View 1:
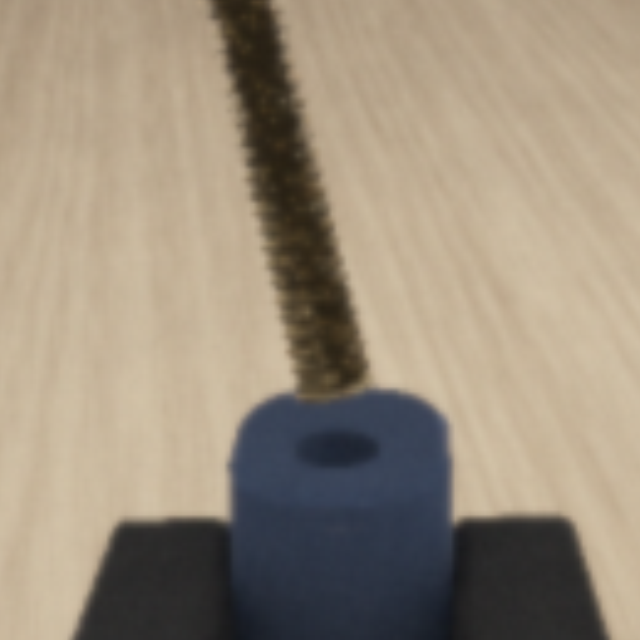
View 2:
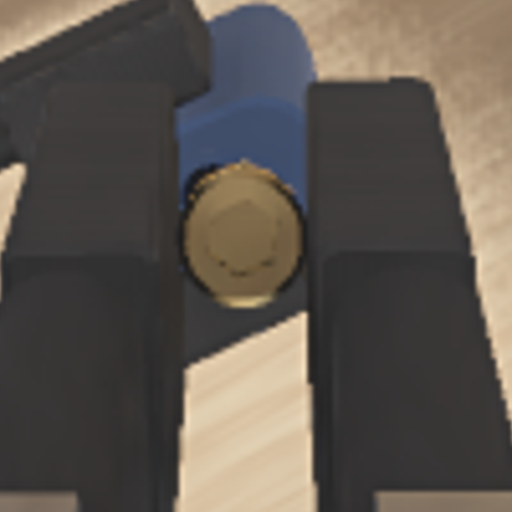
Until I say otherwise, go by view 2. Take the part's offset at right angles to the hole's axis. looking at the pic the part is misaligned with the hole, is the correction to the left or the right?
to the left

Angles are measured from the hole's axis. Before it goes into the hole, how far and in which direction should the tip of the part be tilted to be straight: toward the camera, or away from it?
14° toward the camera

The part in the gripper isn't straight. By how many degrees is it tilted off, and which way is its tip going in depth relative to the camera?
14°, tip away from the camera

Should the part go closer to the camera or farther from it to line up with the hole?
Farther
